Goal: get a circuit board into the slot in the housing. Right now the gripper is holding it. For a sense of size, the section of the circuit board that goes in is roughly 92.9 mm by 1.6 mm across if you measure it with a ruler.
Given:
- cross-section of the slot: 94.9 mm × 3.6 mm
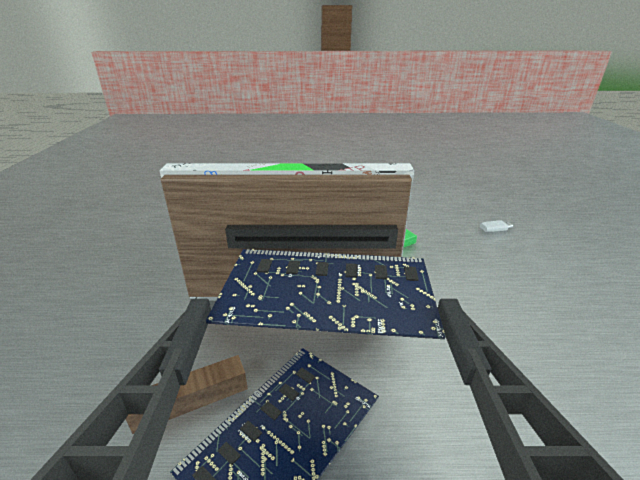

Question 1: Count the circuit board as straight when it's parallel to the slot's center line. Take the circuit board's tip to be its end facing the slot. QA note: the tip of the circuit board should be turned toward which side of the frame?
Left
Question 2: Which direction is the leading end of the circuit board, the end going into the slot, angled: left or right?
right
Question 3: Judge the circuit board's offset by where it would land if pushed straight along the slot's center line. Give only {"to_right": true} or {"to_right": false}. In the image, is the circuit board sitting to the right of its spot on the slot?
{"to_right": true}
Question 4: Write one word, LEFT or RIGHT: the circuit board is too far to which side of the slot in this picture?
RIGHT
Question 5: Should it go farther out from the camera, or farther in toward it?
Farther out from the camera, 13 mm.
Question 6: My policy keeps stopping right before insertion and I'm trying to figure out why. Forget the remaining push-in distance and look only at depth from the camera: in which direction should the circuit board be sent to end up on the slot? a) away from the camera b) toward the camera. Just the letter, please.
a
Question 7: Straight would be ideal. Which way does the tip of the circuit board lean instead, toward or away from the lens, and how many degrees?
Away from the lens, 2°
